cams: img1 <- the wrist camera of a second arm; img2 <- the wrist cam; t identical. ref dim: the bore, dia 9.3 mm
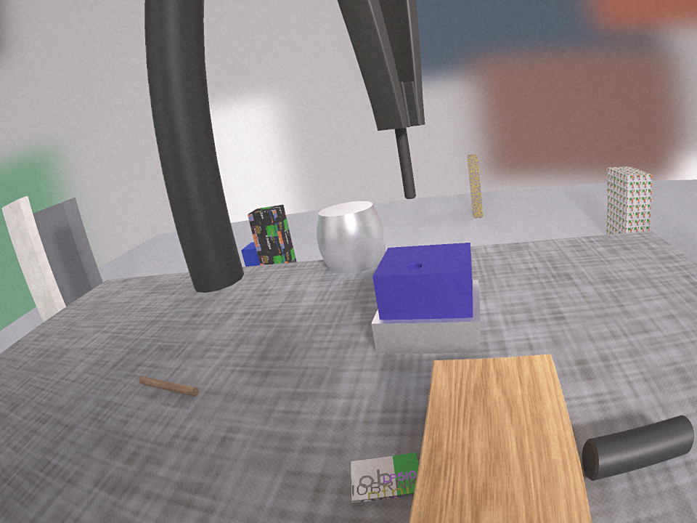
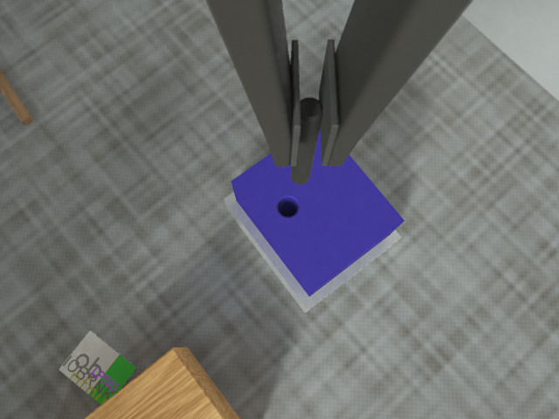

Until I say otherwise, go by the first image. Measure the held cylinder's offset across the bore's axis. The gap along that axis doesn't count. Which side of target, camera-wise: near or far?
Far.

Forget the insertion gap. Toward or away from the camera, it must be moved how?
Toward the camera
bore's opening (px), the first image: [414, 265]
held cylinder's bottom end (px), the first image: [410, 198]
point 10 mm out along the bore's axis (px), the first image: [412, 251]
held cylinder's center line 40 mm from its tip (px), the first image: [401, 133]
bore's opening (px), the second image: [288, 206]
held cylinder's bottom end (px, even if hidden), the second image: [300, 176]
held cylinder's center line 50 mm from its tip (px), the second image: [309, 115]
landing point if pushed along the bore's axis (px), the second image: [295, 207]
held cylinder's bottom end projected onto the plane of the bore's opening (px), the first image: [418, 264]
